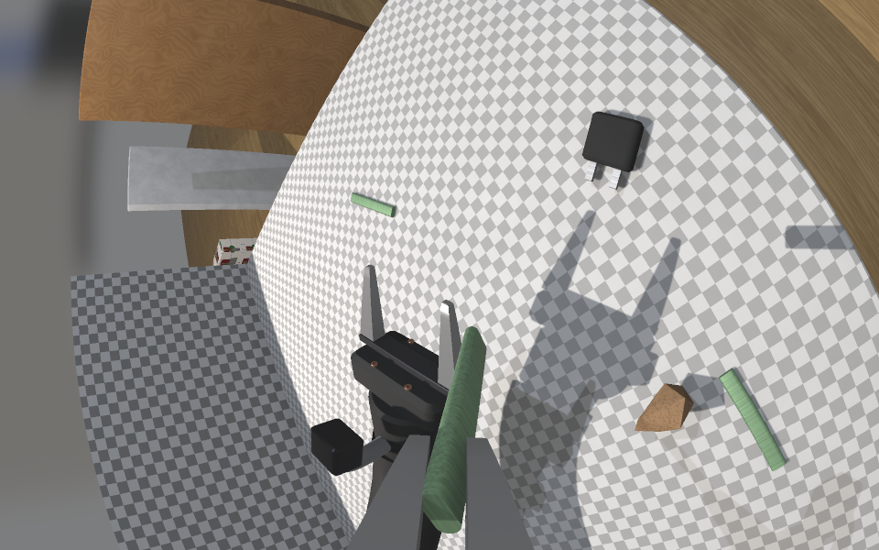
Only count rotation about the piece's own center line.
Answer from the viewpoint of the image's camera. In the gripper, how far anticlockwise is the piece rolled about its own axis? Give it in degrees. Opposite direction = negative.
28
